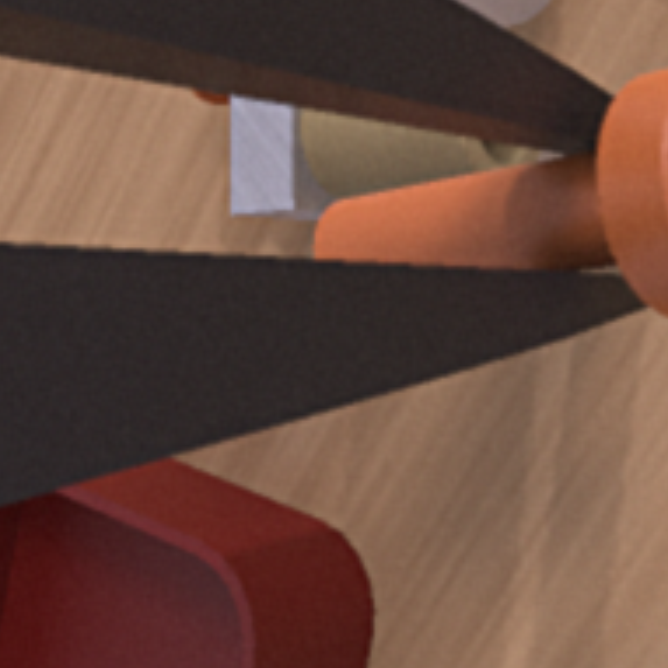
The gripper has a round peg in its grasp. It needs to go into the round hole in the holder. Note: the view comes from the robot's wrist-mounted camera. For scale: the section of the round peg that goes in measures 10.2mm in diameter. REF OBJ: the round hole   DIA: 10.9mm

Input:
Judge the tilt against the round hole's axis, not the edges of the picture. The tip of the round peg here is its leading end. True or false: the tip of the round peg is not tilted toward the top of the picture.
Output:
True
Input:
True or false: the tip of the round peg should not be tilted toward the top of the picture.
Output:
False
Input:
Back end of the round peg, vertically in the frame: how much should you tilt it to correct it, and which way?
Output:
5°, down
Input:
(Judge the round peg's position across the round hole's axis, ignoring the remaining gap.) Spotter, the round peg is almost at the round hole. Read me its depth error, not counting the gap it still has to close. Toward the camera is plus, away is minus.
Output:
+29 mm
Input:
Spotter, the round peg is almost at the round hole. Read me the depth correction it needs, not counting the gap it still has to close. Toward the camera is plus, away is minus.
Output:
-29 mm
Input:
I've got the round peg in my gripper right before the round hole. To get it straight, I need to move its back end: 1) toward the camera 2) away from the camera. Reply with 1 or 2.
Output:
2
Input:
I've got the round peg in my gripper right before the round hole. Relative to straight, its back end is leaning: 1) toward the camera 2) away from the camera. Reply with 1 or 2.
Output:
1
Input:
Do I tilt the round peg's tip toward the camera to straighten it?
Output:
Yes.
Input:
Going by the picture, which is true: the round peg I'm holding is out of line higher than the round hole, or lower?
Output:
lower
